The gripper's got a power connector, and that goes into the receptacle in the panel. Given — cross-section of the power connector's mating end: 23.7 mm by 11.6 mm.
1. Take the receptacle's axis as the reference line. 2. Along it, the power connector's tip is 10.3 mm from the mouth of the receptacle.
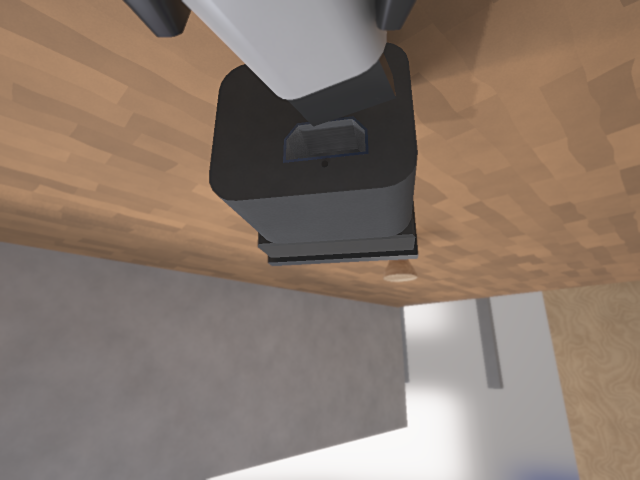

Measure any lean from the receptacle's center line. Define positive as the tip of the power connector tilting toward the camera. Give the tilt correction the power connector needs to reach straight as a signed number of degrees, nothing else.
4

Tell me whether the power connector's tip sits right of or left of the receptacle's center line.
right

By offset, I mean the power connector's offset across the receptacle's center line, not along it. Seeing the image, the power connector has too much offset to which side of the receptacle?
The right

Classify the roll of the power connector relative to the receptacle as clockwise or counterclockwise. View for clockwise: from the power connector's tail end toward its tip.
counterclockwise

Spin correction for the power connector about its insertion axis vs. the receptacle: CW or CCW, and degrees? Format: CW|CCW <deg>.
CW 3

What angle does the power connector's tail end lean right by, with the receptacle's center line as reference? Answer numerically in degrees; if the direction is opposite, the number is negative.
-15

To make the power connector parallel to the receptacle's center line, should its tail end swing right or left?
right

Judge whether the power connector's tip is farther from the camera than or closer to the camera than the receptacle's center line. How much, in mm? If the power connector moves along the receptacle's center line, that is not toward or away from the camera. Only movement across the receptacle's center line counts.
farther, 3.8 mm

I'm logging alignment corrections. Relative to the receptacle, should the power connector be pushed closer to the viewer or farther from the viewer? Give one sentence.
It should be pushed closer to the viewer.
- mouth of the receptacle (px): [324, 138]
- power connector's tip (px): [350, 94]
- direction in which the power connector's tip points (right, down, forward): [0.42, 0.18, 0.89]
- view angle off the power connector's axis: 39°
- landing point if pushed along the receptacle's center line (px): [355, 119]
